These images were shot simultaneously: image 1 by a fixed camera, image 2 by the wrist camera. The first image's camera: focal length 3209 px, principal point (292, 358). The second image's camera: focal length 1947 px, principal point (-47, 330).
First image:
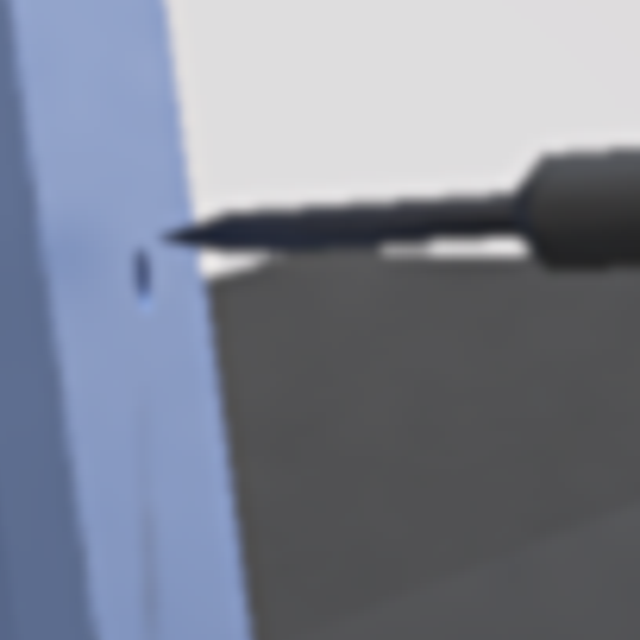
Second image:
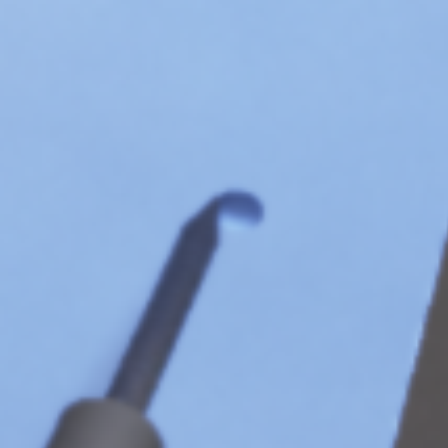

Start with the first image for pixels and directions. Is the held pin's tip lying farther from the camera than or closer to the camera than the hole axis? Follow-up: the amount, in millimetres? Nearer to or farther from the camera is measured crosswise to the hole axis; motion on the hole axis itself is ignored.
Closer, 2.4 mm
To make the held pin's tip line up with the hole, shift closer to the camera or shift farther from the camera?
Farther
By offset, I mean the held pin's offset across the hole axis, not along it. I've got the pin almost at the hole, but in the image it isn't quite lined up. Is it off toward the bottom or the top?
top
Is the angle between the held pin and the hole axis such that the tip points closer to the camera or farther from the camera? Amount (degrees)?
Farther, 7.7 deg
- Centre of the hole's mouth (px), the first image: (143, 278)
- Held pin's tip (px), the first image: (162, 237)
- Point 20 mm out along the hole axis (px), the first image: (399, 254)
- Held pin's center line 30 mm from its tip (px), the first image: (544, 213)
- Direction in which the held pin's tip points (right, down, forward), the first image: [-0.94, 0.05, 0.35]
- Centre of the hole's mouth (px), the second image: (238, 210)
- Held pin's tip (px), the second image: (217, 197)
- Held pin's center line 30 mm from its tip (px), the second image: (112, 435)
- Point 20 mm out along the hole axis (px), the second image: (207, 366)
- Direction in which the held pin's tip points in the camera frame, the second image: [0.36, -0.66, 0.66]
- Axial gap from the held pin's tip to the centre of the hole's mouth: 2.4 mm
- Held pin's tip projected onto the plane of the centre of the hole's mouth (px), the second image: (220, 179)
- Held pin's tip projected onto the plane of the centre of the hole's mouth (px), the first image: (131, 240)
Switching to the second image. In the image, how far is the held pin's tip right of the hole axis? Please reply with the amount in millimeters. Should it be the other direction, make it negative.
-2.1
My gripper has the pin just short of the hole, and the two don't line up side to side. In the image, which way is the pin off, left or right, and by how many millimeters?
Left, 2.1 mm
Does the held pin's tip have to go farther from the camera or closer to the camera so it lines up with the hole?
Farther
